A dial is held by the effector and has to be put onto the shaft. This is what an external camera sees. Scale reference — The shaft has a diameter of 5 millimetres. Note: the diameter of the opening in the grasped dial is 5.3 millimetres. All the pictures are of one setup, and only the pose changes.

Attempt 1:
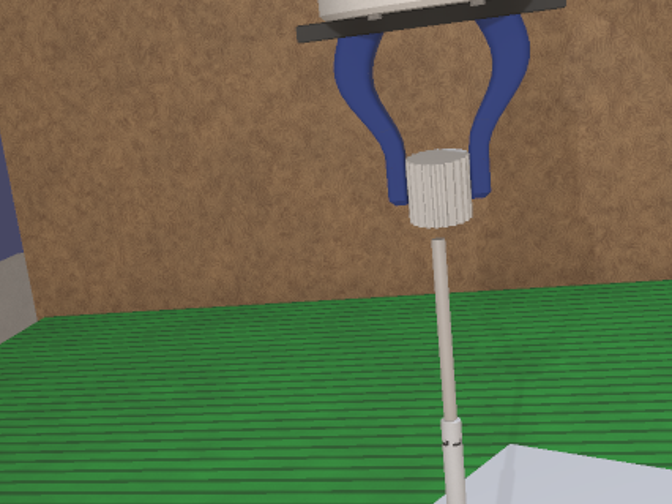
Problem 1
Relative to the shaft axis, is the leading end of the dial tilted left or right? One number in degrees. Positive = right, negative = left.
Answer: 0
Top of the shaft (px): (438,239)
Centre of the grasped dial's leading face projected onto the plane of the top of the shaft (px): (442,238)

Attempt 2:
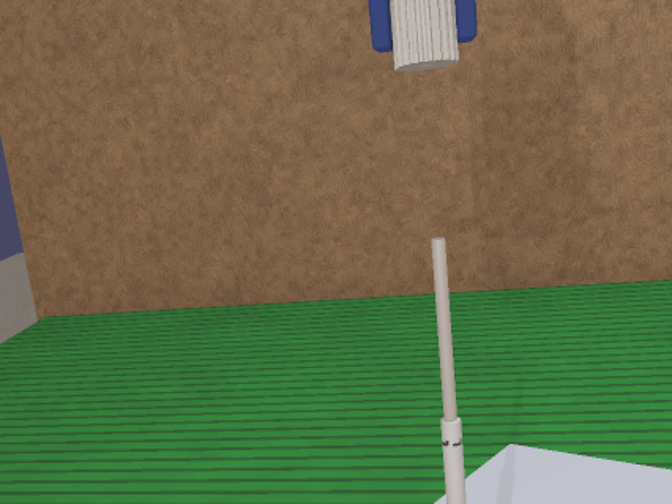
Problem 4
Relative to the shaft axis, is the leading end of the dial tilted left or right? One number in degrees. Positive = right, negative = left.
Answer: 0
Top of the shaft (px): (438,239)
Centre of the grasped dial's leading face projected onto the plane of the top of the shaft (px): (438,237)

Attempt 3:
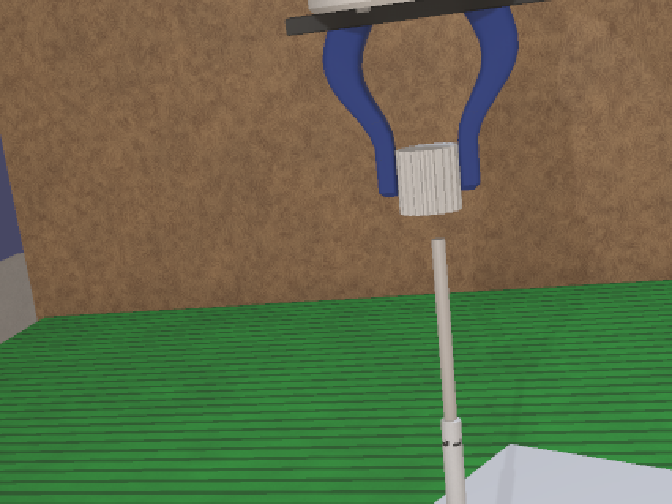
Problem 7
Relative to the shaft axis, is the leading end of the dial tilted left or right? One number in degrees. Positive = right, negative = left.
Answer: 0
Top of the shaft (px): (438,239)
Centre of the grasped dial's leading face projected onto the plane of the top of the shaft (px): (433,239)

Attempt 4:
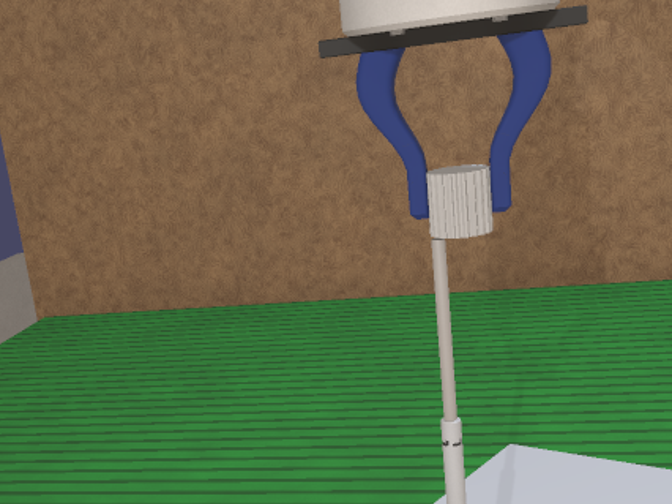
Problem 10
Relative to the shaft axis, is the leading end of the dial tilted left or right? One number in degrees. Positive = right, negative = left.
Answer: 0
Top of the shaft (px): (438,239)
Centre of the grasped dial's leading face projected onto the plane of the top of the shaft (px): (461,236)

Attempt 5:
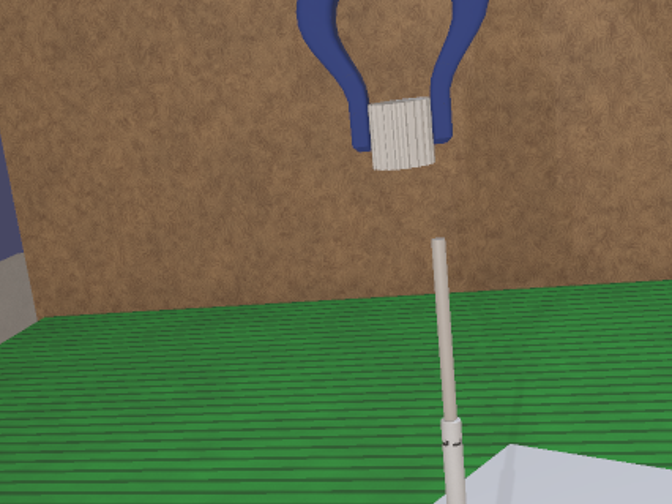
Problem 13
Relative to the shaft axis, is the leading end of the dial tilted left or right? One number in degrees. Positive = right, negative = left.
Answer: 0
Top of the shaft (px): (438,239)
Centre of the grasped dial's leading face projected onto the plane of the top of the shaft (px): (409,239)

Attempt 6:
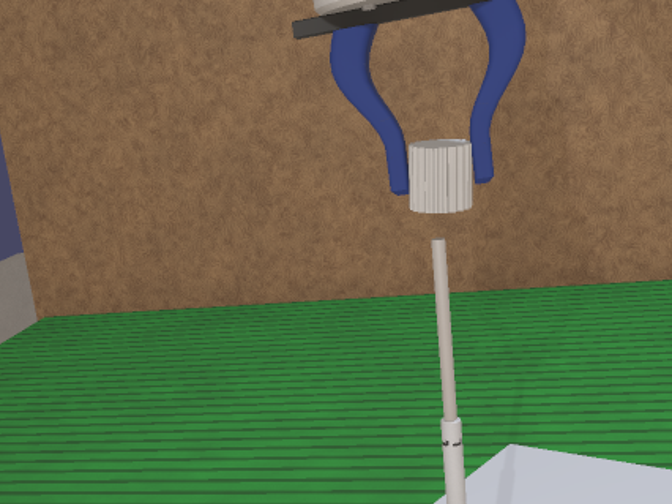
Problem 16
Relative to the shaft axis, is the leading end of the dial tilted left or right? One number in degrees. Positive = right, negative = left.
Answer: -3
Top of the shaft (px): (438,239)
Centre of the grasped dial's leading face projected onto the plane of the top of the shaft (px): (442,238)

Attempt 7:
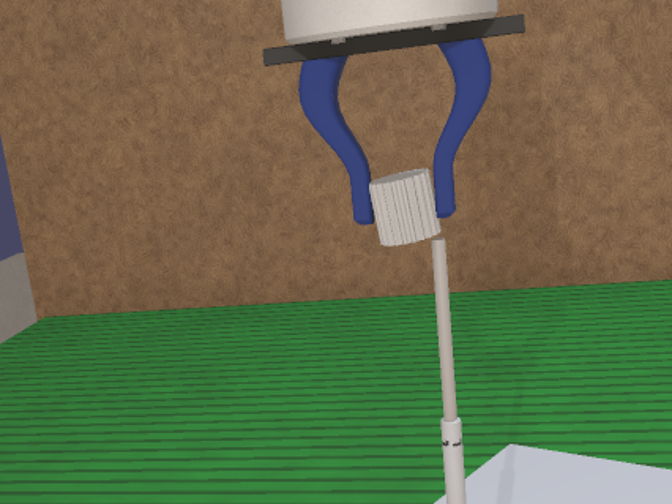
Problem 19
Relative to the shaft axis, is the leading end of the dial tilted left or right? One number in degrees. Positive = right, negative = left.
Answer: +7
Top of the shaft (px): (438,239)
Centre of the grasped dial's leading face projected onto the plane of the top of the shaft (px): (411,241)

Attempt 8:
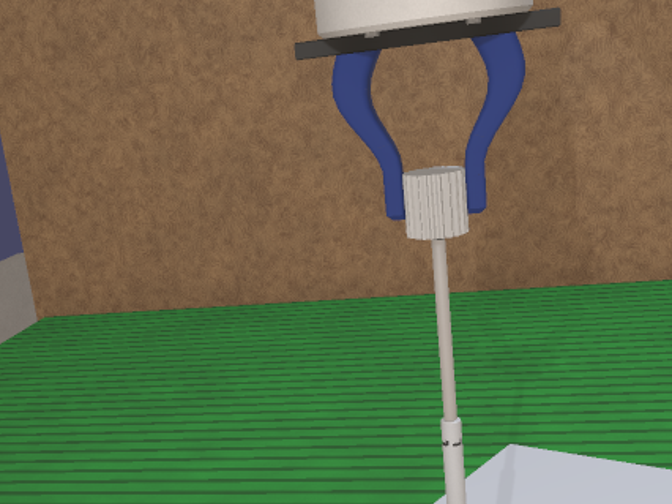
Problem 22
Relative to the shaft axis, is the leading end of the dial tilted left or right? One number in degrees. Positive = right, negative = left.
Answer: 0
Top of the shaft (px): (438,239)
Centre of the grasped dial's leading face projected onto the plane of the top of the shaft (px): (438,239)
